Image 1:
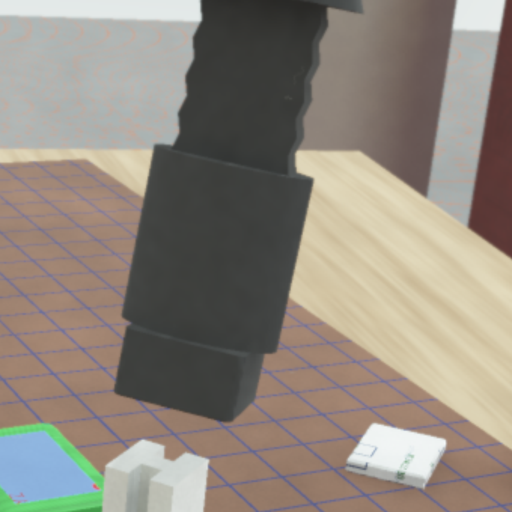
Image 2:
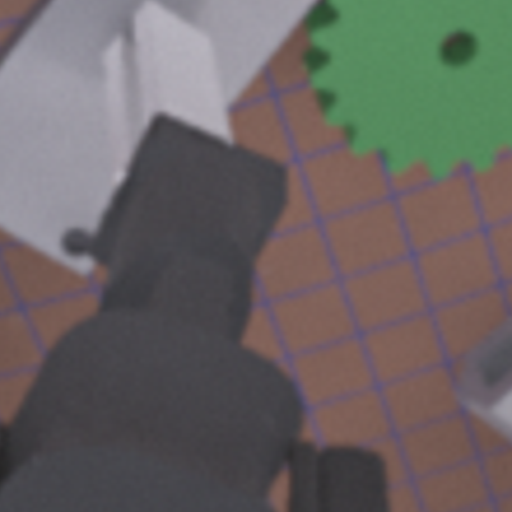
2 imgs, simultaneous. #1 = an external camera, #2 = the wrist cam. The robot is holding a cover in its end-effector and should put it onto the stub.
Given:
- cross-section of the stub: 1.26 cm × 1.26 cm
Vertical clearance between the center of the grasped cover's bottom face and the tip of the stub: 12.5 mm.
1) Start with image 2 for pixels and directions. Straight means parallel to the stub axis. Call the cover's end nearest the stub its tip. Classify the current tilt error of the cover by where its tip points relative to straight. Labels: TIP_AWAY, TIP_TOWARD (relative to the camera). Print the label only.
TIP_AWAY
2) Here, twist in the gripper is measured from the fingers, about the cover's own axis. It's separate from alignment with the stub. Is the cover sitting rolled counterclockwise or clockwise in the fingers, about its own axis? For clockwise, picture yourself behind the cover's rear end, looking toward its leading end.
clockwise
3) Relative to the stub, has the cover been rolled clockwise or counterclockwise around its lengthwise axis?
counterclockwise
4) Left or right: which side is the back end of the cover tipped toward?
Left
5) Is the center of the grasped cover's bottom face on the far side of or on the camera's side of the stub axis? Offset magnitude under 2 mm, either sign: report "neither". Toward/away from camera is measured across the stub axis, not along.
camera's side
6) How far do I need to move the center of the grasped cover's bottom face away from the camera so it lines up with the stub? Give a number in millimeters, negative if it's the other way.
3.1
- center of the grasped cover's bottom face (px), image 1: (185, 397)
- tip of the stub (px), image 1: (157, 462)
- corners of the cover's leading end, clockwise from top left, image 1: (110, 393), (144, 371), (256, 400), (230, 424)
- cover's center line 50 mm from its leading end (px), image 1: (249, 86)
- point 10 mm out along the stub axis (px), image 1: (162, 407)
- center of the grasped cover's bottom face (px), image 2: (192, 197)
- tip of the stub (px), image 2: (174, 174)
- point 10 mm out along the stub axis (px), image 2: (179, 209)
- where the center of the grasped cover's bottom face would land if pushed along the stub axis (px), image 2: (185, 153)
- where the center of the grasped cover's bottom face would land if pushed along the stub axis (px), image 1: (179, 466)
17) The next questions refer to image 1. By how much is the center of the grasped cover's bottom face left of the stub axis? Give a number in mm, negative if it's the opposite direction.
-3.6
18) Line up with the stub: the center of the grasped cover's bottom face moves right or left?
left
